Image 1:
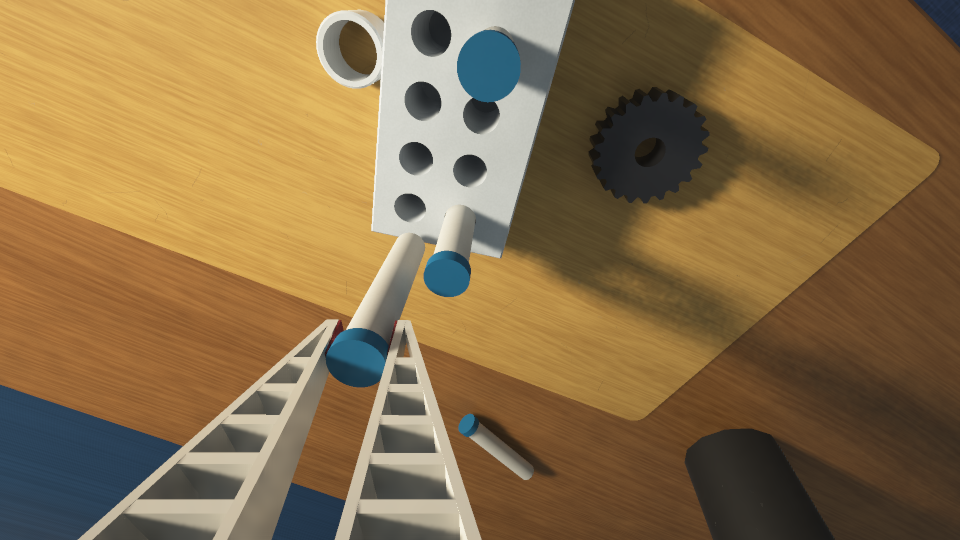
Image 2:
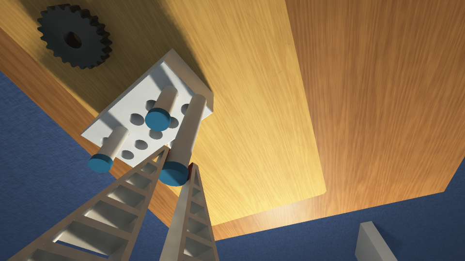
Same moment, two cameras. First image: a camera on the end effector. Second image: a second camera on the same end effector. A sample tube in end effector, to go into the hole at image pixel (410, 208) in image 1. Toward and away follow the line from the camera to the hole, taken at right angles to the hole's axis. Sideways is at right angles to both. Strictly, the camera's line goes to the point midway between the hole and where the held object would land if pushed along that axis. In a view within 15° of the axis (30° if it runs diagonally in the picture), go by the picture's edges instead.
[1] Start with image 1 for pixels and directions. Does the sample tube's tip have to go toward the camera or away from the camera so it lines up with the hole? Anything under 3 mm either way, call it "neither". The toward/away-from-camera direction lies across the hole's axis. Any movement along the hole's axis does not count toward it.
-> toward
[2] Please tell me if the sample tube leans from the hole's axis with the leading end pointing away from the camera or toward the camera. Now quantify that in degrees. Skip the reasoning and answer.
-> away, 8°
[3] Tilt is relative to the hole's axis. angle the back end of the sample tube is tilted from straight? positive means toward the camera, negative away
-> +8°
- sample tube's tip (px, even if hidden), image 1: (410, 245)
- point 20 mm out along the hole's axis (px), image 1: (399, 229)
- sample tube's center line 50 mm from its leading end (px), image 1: (385, 300)
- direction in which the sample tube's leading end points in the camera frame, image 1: [0.02, -0.44, 0.90]
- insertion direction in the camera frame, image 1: [0.06, -0.56, 0.83]
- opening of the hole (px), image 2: (188, 110)
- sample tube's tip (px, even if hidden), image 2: (199, 100)
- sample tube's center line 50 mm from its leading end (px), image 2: (186, 137)
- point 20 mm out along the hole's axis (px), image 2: (185, 121)
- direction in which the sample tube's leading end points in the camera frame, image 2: [0.06, -0.65, 0.76]
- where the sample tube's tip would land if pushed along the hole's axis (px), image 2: (199, 98)
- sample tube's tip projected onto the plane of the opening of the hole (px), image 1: (412, 241)
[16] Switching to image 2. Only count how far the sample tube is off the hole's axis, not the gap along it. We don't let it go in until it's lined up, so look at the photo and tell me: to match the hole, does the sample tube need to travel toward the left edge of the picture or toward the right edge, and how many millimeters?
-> Toward the left edge, 7.9 mm
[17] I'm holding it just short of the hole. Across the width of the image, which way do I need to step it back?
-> To the left.
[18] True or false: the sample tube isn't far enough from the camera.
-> True
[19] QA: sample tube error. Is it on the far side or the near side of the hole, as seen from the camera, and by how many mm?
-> Near side, 15.3 mm
